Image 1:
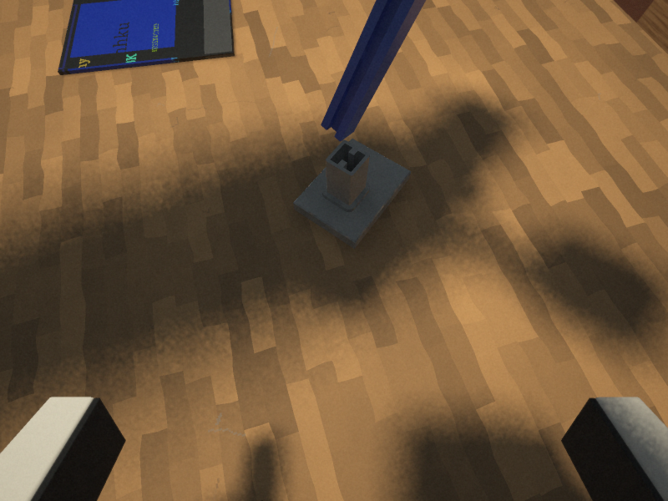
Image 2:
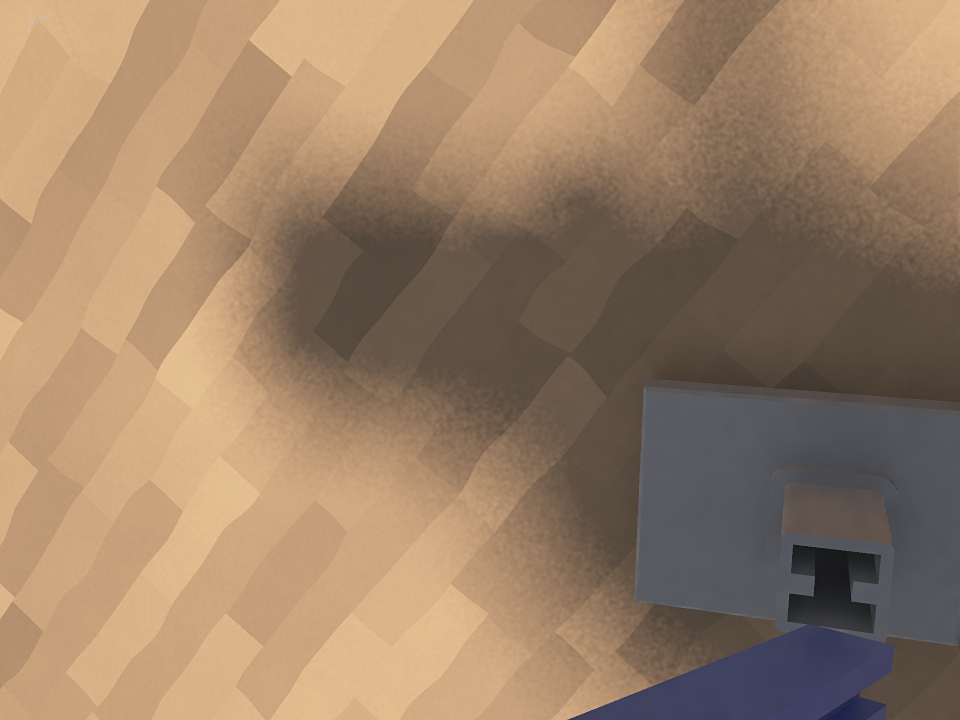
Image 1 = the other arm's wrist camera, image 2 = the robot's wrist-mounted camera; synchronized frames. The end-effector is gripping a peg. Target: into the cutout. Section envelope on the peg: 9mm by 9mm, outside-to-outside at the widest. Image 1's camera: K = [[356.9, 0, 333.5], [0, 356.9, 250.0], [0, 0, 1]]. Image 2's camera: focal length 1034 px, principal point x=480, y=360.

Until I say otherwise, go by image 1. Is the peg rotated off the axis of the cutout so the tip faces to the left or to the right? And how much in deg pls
21° left

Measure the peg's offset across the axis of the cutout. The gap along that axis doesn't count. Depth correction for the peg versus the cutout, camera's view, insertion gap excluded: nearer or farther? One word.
nearer

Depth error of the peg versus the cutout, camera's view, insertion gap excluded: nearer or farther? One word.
farther

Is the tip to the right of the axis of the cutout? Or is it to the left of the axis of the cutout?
Left

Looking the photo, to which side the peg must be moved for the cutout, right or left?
Right

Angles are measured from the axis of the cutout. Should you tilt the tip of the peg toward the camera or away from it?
away

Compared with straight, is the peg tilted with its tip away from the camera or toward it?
It's tilted with its tip toward the camera.
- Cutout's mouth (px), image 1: x=347, y=157
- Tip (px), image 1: x=337, y=128
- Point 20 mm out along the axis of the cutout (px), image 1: x=349, y=118
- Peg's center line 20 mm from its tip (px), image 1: x=361, y=79
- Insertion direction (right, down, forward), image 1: [0.00, 0.41, 0.91]
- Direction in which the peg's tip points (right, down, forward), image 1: [-0.37, 0.49, 0.79]
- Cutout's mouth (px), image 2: x=833, y=588
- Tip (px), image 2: x=845, y=676
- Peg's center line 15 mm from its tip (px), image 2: x=801, y=702
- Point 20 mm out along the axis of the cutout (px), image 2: x=837, y=664
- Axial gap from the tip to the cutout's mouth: 1.38 cm
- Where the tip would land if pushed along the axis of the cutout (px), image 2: x=841, y=623
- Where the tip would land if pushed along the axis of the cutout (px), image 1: x=337, y=154

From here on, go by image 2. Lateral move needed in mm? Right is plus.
-0.7 mm
